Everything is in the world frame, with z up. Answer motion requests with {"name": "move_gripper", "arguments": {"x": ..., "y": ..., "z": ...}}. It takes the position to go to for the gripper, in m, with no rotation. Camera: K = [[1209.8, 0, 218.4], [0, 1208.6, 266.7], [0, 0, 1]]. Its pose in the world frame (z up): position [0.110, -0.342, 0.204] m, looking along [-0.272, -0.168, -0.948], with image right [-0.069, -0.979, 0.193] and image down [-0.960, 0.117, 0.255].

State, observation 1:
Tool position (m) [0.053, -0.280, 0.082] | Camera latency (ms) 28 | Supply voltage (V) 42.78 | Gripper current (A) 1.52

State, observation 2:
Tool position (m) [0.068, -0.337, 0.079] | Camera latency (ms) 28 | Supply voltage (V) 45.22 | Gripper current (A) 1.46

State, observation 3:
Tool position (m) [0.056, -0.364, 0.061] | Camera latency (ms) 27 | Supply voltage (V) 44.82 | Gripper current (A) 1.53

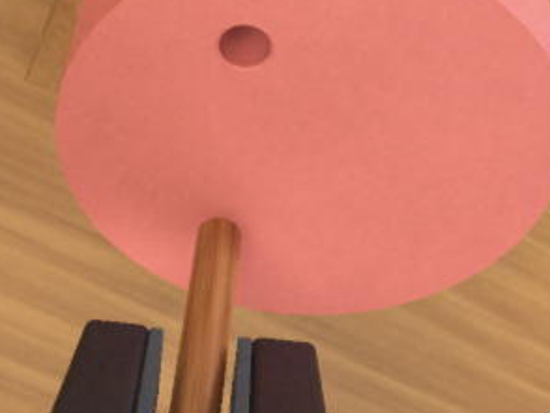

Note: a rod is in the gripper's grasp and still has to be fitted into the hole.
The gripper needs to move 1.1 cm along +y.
{"name": "move_gripper", "arguments": {"x": 0.056, "y": -0.353, "z": 0.061}}
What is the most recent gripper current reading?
1.53 A
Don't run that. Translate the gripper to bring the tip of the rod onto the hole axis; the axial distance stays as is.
{"name": "move_gripper", "arguments": {"x": 0.082, "y": -0.365, "z": 0.079}}
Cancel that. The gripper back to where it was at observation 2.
{"name": "move_gripper", "arguments": {"x": 0.068, "y": -0.337, "z": 0.079}}
